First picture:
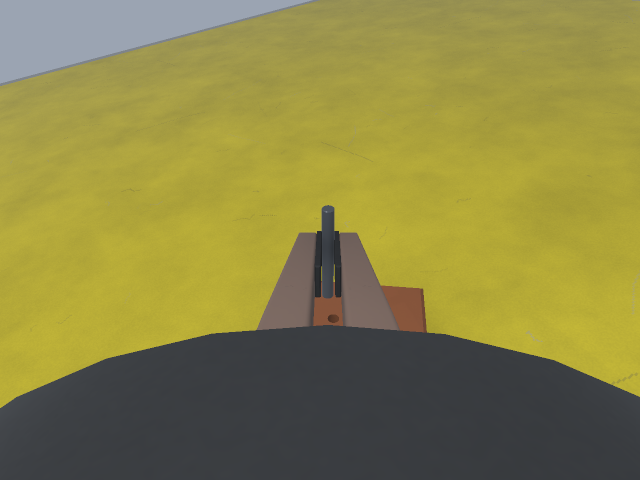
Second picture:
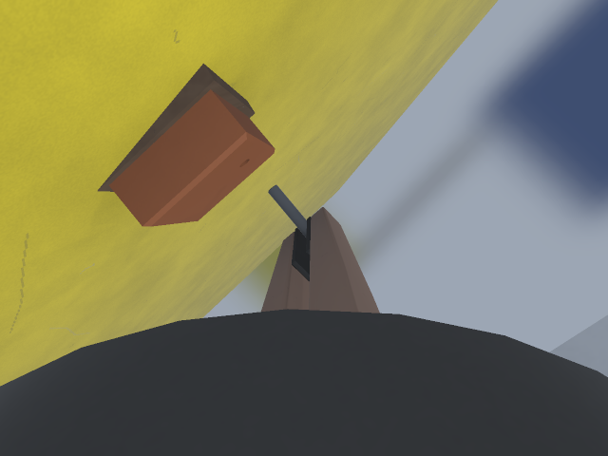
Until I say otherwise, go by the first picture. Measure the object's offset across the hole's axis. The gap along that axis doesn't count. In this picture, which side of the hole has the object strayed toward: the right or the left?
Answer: It has strayed toward the left.
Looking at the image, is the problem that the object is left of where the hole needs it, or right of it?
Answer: It's left of it.
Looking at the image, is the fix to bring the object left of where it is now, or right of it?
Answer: The fix is to bring it right.
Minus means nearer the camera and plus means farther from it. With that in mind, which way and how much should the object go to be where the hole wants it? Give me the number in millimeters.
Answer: +1.2 mm
